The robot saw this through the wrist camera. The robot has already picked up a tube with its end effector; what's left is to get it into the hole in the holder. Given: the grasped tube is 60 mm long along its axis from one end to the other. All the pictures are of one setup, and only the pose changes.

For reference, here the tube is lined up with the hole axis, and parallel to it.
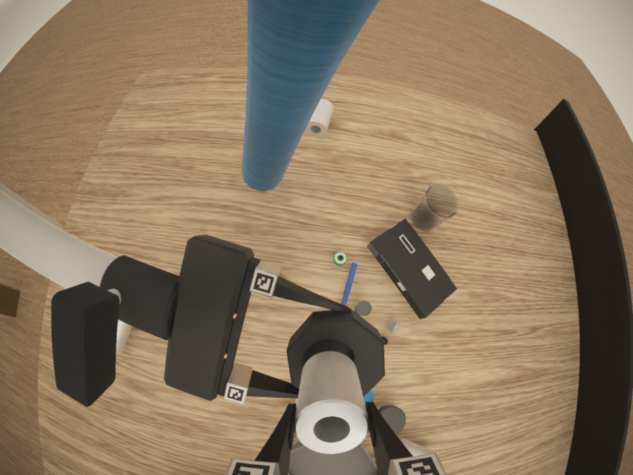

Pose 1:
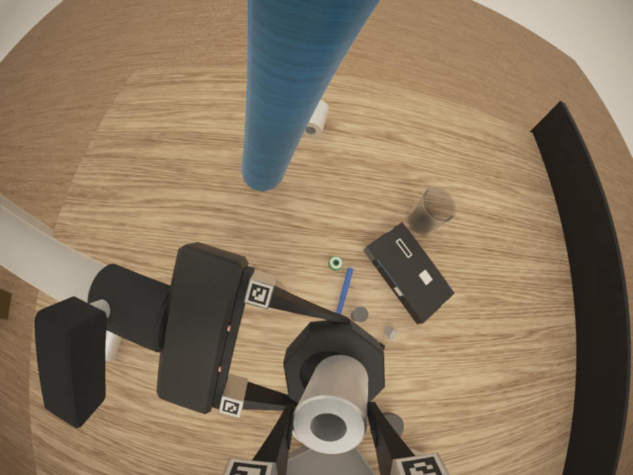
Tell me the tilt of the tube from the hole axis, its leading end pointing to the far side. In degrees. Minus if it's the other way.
+6

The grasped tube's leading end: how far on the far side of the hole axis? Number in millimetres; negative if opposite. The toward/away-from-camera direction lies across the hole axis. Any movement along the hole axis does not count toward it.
-1

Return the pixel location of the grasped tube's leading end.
(340, 379)

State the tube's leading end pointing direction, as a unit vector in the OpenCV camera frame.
[0.16, 0.05, 0.99]

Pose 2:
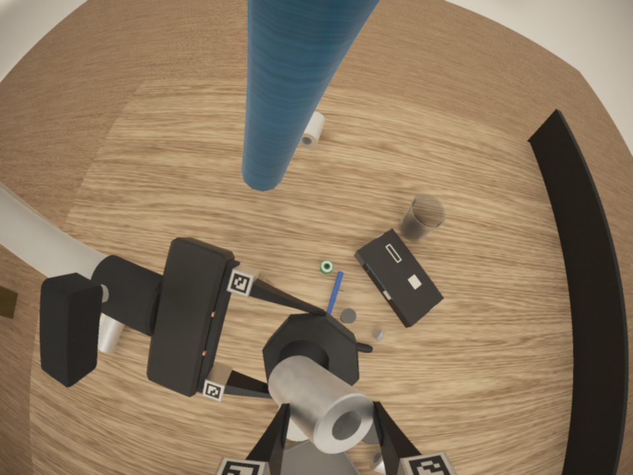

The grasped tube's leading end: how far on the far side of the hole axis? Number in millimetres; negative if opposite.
+1

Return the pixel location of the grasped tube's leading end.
(294, 381)

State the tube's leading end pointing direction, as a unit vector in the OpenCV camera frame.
[-0.52, 0.01, 0.85]

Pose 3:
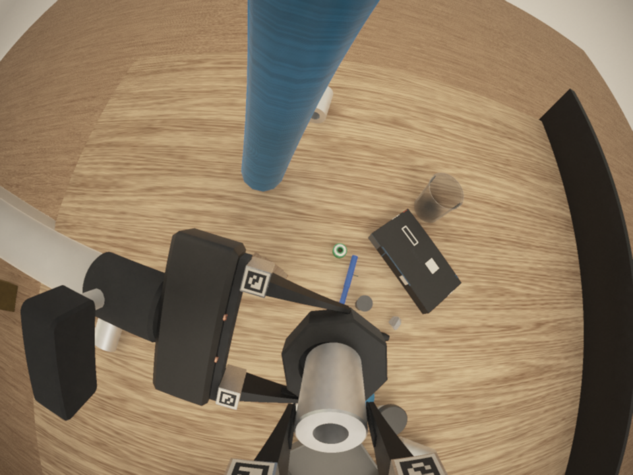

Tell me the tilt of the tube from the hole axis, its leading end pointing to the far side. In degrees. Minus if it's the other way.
-9

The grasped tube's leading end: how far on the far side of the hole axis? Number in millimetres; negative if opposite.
-4

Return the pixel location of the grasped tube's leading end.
(333, 365)

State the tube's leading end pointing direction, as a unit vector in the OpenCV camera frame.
[0.05, -0.22, 0.97]

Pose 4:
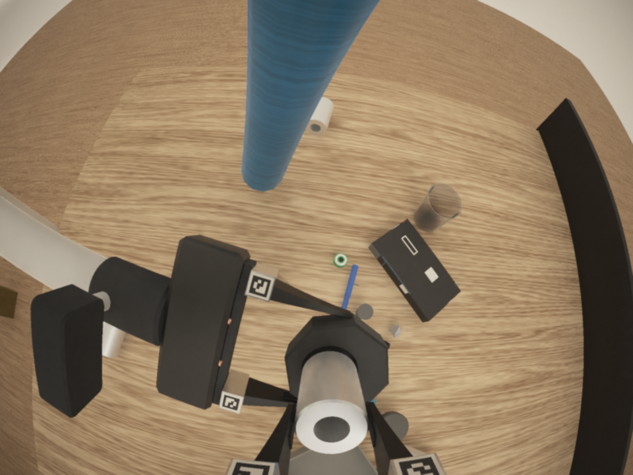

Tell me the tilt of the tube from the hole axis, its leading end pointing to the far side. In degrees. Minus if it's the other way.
0

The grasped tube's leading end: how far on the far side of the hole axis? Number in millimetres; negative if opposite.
0

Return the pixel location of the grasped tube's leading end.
(329, 375)

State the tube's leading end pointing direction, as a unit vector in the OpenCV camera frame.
[0.00, -0.03, 1.00]
